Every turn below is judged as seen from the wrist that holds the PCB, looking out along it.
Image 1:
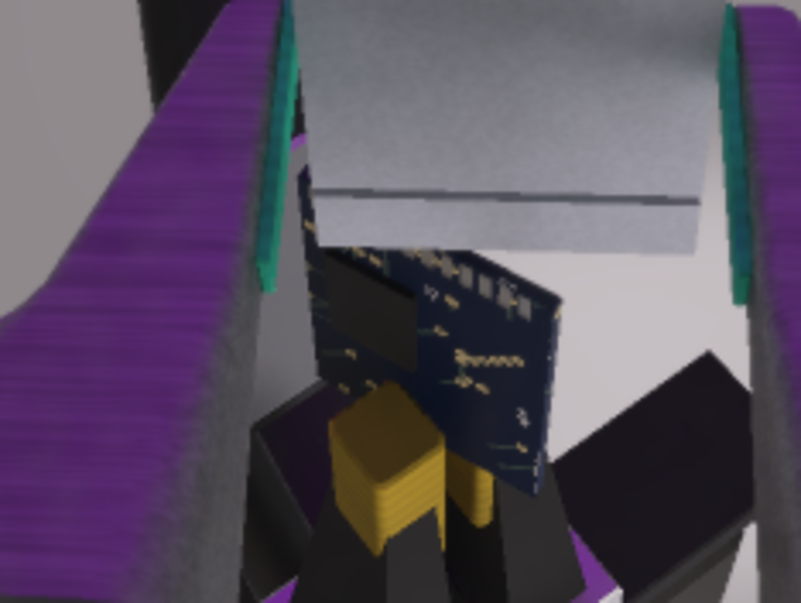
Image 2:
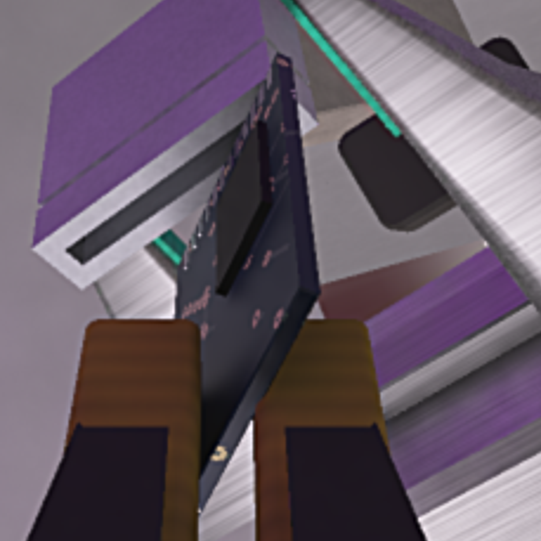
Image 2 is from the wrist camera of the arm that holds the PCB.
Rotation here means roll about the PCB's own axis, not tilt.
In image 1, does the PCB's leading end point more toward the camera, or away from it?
Toward
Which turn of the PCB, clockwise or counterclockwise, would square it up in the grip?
Counterclockwise
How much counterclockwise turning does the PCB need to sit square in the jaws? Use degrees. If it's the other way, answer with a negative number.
22
